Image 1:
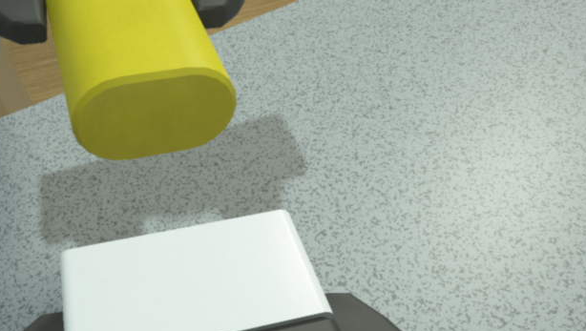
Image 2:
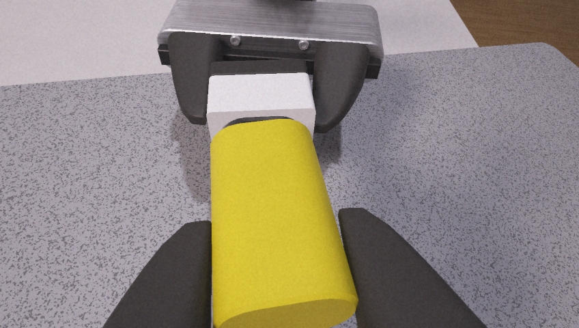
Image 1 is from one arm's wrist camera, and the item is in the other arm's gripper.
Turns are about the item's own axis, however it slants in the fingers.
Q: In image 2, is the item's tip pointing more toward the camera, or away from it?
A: away
